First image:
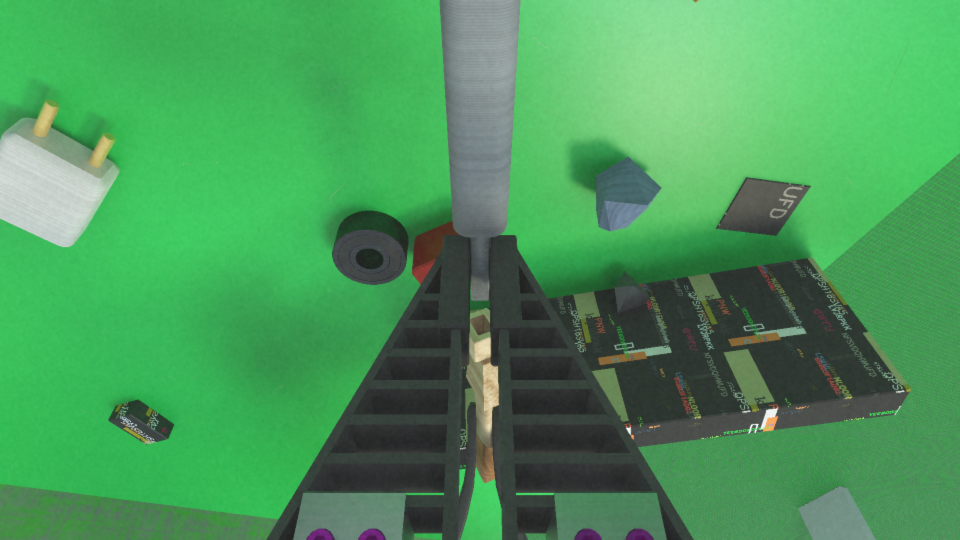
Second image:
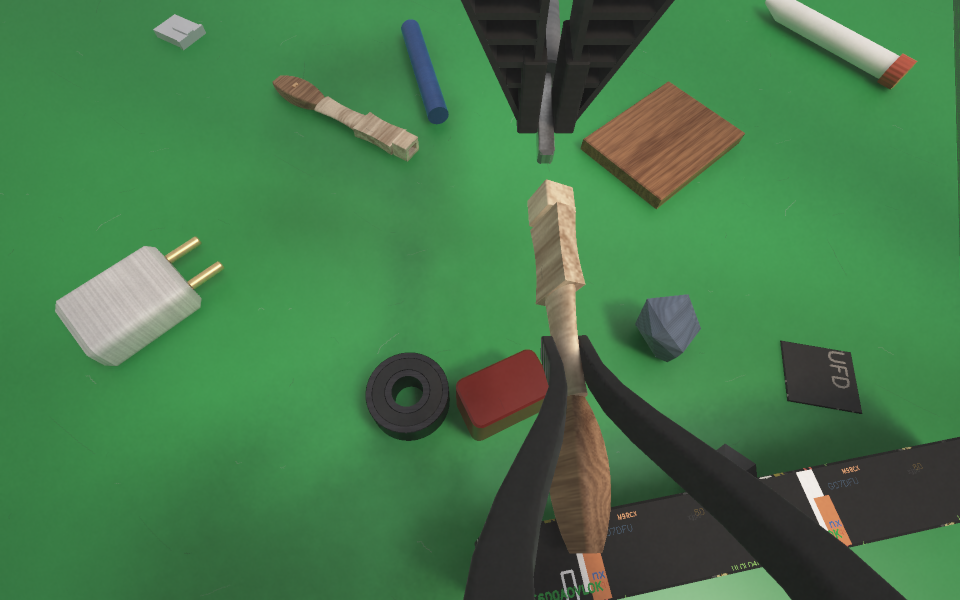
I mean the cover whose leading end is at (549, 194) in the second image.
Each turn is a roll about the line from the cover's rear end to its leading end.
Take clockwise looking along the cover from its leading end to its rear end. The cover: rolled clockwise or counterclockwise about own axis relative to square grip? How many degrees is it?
Counterclockwise, 25 deg

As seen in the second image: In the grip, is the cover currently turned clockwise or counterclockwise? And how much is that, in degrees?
Clockwise, 25 deg

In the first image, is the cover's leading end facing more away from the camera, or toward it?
Toward
